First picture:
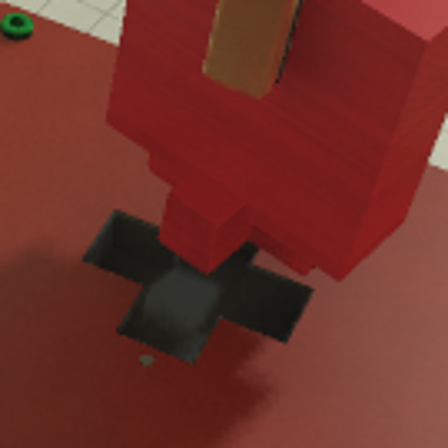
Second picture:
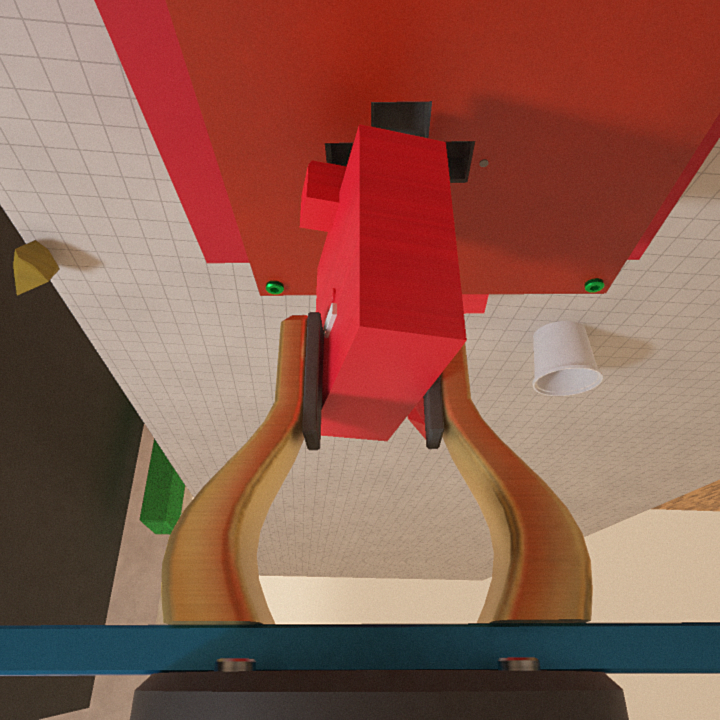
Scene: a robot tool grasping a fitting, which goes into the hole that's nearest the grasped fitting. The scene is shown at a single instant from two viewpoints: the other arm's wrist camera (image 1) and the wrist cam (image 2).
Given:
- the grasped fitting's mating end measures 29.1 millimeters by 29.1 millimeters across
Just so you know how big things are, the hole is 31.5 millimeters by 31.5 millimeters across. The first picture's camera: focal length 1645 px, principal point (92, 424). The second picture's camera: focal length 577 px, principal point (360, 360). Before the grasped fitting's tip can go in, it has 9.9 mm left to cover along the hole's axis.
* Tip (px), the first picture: (242, 209)
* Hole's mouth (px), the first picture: (198, 274)
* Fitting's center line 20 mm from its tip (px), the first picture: (271, 106)
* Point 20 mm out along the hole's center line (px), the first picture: (219, 175)
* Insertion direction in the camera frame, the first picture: [-0.10, 0.61, 0.79]
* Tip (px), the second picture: (372, 187)
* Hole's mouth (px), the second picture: (398, 163)
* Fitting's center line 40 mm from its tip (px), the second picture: (375, 348)
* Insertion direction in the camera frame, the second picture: [0.01, -0.89, 0.46]
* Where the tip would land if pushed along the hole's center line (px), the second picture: (372, 153)
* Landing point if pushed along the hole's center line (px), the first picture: (231, 256)
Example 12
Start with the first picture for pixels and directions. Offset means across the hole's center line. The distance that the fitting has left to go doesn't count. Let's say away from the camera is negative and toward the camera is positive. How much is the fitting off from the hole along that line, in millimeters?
-5.1 mm
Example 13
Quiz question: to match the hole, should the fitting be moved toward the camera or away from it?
Toward it
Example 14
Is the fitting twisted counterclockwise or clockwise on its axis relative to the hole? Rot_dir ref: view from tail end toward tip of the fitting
Clockwise
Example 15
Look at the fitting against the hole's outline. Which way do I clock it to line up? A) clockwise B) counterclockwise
B
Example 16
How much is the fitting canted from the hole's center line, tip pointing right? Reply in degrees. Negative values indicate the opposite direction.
-2
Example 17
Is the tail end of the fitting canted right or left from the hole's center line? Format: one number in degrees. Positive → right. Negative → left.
+2
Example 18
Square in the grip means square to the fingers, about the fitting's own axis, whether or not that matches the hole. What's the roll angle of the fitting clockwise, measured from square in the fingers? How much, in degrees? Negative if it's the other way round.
+15
